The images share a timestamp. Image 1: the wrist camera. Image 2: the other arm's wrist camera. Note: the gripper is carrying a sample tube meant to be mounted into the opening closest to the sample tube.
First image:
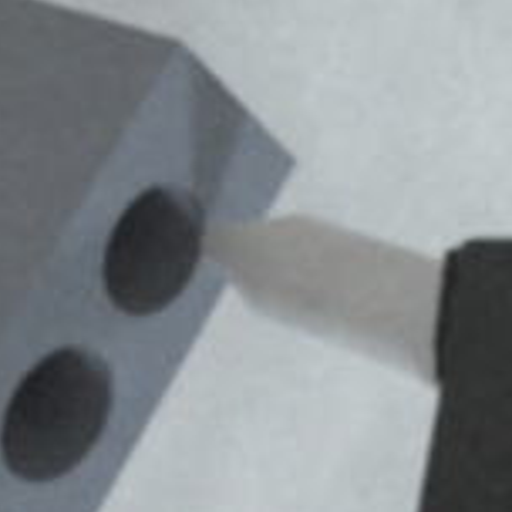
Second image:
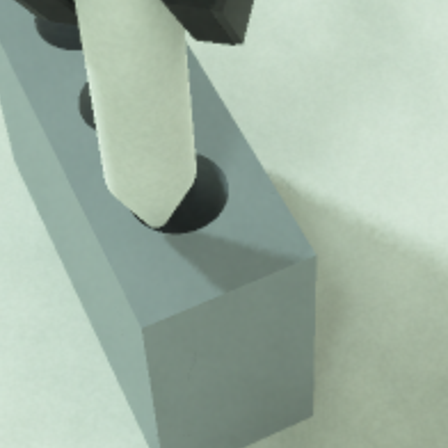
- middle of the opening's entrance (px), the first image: (155, 249)
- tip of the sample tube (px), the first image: (210, 240)
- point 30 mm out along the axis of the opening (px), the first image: (370, 330)
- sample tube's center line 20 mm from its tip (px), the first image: (348, 291)
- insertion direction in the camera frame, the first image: [-0.85, -0.25, 0.47]
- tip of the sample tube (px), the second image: (156, 218)
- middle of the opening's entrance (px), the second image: (177, 191)
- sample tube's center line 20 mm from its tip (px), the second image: (145, 133)
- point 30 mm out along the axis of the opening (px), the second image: (164, 59)
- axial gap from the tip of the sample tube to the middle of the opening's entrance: 1.8 mm
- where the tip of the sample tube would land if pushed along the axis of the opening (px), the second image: (157, 225)
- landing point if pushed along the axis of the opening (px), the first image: (198, 236)
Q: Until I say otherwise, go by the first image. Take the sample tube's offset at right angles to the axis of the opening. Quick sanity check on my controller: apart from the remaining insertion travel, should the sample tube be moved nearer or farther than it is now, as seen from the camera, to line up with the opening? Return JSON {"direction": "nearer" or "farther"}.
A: {"direction": "nearer"}
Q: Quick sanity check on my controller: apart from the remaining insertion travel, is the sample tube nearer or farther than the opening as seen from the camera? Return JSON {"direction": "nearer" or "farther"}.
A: {"direction": "farther"}
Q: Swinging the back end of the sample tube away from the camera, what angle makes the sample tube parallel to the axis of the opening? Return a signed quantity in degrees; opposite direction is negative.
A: 0
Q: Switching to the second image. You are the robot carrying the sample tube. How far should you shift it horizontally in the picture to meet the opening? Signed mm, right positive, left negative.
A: +3.6 mm
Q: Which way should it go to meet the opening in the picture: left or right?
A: Right
